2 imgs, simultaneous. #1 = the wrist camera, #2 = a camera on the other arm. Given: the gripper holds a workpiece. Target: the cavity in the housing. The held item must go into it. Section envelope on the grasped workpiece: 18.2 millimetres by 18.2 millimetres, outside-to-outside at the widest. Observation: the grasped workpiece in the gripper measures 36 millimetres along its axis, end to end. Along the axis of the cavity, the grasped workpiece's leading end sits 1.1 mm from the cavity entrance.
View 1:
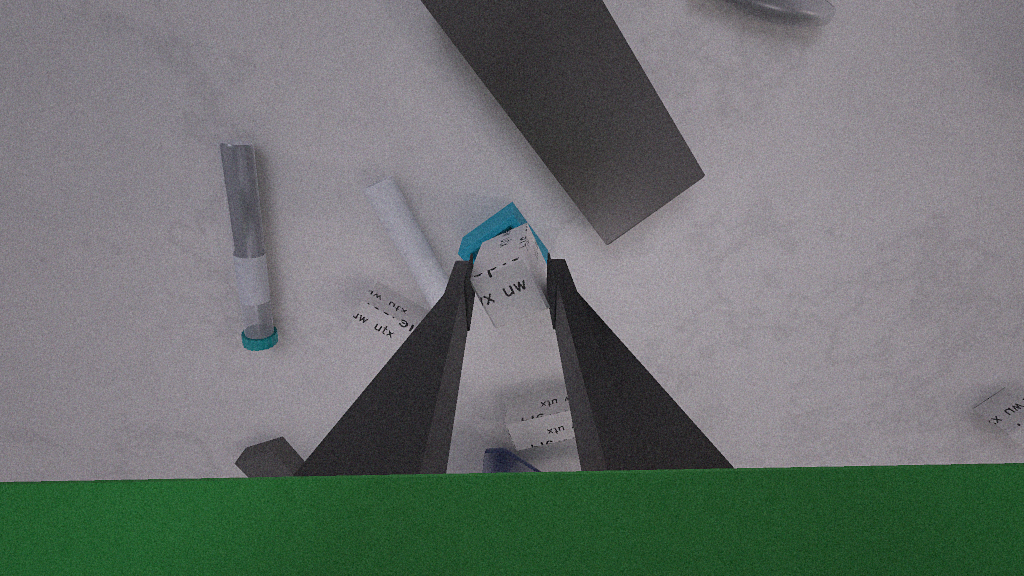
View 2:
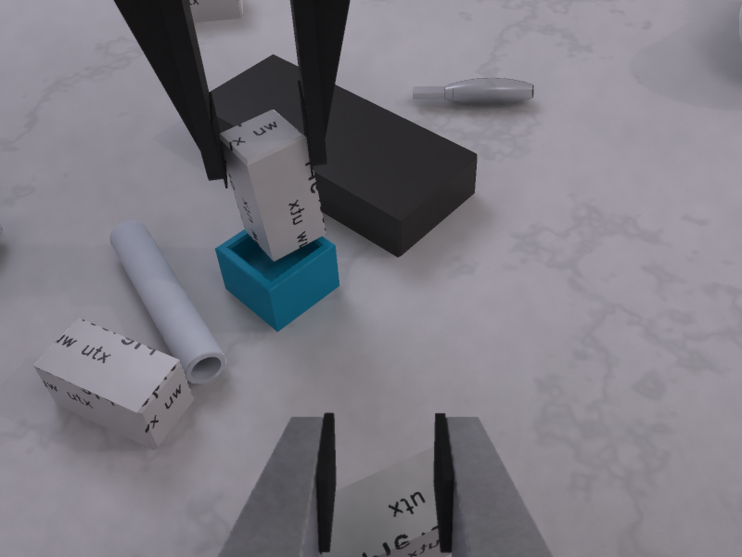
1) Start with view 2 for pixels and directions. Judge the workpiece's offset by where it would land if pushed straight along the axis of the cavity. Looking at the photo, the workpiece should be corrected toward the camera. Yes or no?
Yes
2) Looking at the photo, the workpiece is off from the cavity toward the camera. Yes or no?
No
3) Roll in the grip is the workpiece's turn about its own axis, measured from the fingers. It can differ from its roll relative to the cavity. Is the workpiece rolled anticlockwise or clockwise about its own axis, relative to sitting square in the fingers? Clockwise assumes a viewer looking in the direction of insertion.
Anticlockwise
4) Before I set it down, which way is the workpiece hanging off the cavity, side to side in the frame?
Right
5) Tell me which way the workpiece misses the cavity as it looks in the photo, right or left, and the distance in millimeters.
Right, 4 millimeters
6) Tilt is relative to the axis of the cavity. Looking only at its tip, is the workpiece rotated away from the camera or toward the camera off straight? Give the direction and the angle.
Toward the camera, 3.0°
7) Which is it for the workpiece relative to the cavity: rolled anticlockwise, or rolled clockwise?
Clockwise
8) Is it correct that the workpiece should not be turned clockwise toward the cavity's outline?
Yes
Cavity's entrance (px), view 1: [505, 260]
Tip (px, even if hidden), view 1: [515, 253]
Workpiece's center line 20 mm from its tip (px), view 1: [512, 273]
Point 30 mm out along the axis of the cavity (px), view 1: [504, 298]
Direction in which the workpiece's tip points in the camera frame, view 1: [0.06, -0.41, 0.91]
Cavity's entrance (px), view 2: [274, 246]
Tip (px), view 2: [285, 233]
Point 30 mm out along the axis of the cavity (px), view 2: [260, 167]
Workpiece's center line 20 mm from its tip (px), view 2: [272, 181]
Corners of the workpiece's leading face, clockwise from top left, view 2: [249, 232], [295, 208], [323, 235], [275, 260]
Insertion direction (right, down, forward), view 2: [0.04, 0.68, 0.74]
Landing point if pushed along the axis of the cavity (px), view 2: [286, 236]
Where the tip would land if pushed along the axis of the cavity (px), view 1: [515, 252]
